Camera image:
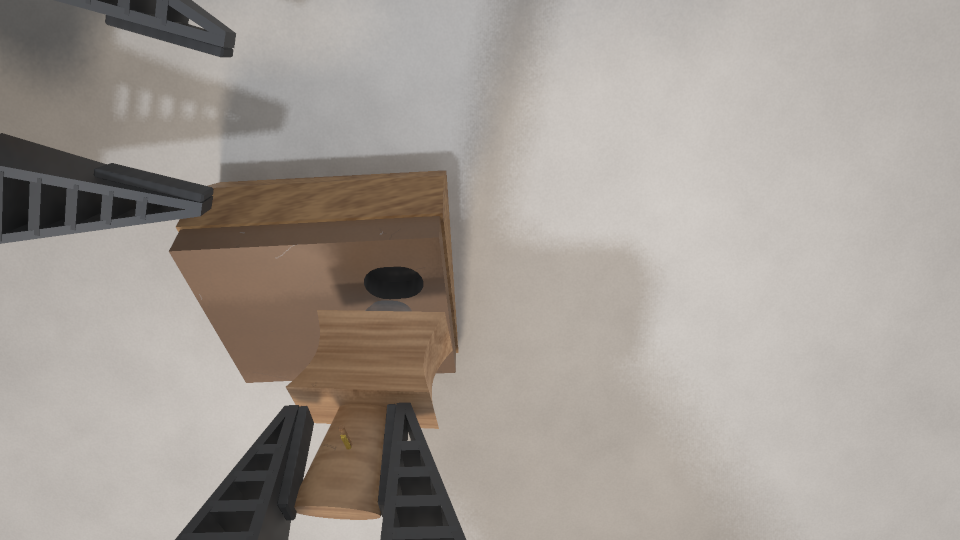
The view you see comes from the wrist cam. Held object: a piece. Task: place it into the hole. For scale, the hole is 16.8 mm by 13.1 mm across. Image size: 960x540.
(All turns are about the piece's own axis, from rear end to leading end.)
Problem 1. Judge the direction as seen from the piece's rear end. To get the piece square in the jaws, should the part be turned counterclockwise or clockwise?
clockwise
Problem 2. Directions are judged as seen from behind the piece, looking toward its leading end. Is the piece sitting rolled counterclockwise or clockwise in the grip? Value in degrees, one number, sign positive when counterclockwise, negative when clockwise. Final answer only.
5.6
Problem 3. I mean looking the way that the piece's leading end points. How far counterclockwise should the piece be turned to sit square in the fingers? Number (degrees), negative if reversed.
-5.6
